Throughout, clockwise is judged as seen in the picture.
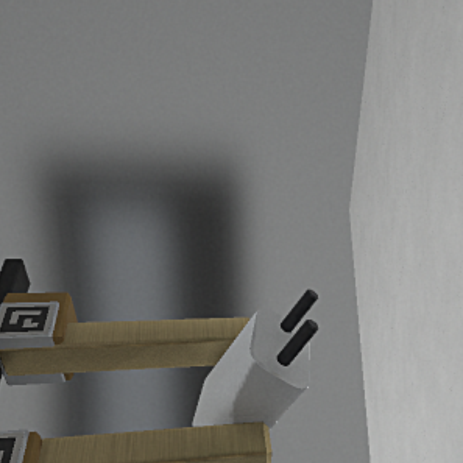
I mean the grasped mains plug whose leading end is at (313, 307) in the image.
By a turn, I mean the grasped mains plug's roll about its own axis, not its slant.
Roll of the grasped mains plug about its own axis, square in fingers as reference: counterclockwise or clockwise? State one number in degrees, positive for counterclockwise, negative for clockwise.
-14.5
